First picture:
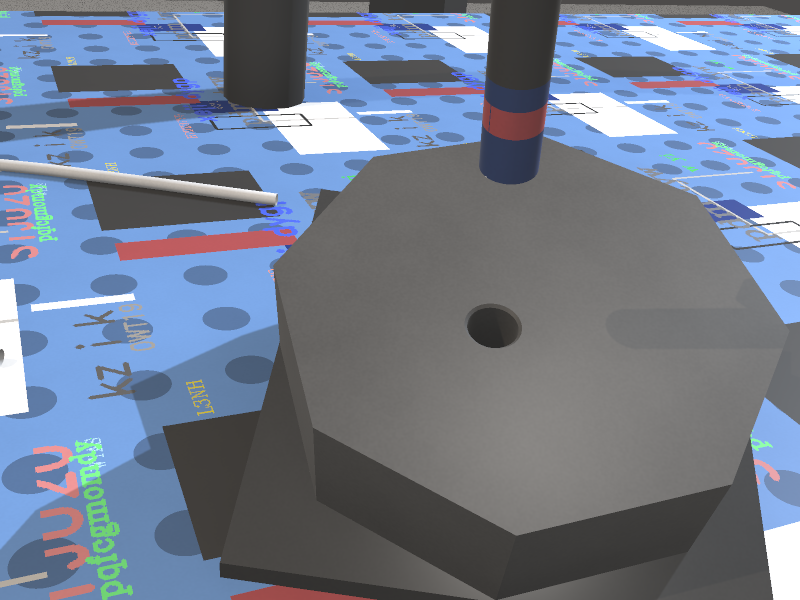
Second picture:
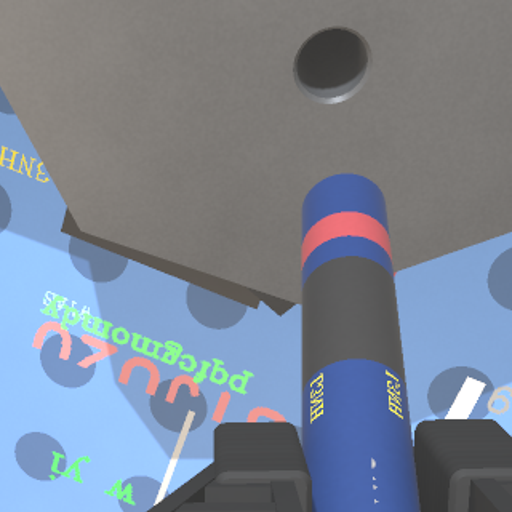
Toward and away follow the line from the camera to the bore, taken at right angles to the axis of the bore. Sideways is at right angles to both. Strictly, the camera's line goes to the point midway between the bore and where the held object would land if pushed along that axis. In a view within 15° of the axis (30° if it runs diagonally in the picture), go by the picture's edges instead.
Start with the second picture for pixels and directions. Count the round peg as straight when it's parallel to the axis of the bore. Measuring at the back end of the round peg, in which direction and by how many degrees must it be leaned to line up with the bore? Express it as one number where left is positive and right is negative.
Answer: -4.8°

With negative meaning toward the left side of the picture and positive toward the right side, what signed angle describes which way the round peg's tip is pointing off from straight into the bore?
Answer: +4.8°

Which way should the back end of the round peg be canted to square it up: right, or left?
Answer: It should be canted right.

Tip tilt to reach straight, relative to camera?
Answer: 2.5° toward the camera.

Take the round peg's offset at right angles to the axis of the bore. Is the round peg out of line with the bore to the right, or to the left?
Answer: left
